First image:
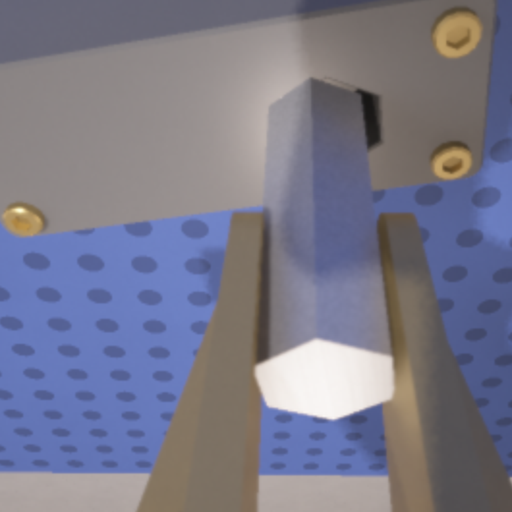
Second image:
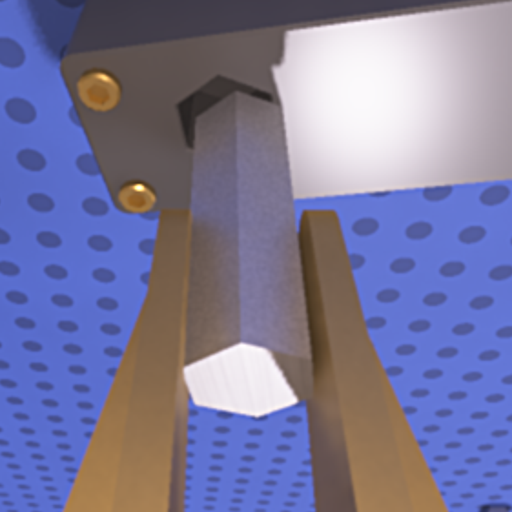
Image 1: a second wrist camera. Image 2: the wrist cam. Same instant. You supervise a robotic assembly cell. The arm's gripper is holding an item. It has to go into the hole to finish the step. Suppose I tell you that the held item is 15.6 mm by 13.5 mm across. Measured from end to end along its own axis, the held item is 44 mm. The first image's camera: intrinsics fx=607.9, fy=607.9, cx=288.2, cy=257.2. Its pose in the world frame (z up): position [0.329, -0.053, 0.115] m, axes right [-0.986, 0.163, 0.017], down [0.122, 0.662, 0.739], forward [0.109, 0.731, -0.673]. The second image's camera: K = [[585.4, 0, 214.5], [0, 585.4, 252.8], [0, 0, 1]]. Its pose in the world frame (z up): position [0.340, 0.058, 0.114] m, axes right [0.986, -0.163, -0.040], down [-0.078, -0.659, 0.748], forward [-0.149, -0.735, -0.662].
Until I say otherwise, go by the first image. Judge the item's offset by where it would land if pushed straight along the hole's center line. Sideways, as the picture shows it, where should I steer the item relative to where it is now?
Further right
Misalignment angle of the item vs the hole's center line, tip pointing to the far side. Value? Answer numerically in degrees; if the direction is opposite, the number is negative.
0
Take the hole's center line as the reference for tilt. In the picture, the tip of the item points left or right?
right
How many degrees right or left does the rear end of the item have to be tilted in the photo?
2° right.
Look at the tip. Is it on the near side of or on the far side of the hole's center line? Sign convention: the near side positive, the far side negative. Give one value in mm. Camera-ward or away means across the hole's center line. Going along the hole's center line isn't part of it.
1.6
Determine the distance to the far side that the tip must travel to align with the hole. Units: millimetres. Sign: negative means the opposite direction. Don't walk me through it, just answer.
1.6
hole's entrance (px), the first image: [332, 127]
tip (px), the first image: [317, 122]
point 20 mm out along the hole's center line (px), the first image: [342, 218]
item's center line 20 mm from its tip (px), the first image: [320, 215]
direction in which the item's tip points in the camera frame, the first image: [0.01, -0.74, 0.67]
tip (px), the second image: [242, 133]
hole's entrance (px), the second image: [227, 123]
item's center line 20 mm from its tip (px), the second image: [244, 222]
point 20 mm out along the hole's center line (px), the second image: [223, 212]
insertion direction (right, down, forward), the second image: [0.04, -0.75, 0.66]
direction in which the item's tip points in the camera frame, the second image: [0.01, -0.74, 0.67]
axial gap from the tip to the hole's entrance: 0.6 mm
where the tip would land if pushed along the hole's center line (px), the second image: [242, 130]
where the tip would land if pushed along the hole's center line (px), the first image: [317, 120]
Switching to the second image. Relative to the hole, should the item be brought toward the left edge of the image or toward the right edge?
It should be brought toward the left edge.
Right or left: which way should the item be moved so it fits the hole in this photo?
left
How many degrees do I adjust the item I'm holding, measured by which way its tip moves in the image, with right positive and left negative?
2°
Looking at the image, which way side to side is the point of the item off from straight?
Left
